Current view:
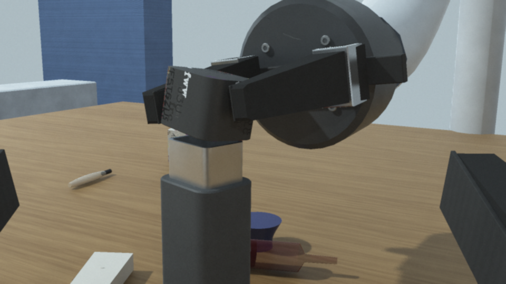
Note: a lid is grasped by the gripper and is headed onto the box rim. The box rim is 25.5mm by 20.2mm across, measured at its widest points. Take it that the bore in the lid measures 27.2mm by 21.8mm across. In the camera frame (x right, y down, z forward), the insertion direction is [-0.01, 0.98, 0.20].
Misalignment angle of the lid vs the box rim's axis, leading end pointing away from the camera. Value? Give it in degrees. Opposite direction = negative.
1.2
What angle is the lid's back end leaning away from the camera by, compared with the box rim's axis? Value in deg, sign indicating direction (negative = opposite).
-1.2
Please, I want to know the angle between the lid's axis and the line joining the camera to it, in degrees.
78.7
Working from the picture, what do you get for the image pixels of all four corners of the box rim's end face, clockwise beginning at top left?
(165, 138), (204, 132), (246, 141), (205, 148)
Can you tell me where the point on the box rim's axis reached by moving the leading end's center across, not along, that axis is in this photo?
(205, 130)
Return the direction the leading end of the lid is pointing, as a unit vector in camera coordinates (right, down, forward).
[-0.16, 0.97, 0.20]
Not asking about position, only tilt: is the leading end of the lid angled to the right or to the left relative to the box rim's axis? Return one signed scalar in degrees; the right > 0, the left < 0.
-8.6
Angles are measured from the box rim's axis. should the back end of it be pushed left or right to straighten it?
left
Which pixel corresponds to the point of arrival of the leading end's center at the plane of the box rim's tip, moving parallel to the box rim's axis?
(205, 140)
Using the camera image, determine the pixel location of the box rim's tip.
(205, 140)
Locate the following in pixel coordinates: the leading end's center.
(205, 130)
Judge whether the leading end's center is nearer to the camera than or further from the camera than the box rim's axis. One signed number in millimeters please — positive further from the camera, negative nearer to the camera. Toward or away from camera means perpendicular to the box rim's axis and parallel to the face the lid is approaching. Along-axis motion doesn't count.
-0.1
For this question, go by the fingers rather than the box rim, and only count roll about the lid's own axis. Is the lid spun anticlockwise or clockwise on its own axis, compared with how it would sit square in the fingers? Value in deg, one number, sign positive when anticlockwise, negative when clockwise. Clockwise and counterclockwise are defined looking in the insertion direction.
-11.7
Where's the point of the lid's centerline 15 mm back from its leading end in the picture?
(210, 93)
